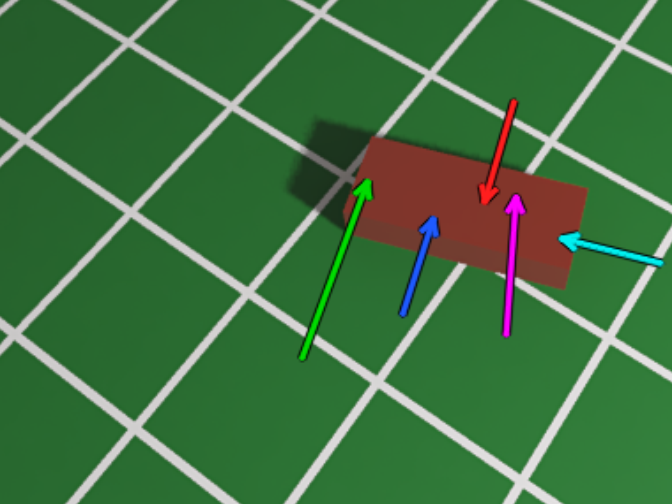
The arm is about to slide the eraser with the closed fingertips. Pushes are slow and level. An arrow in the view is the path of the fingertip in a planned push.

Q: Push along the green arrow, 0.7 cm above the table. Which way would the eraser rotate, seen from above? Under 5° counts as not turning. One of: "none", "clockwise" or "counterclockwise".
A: clockwise
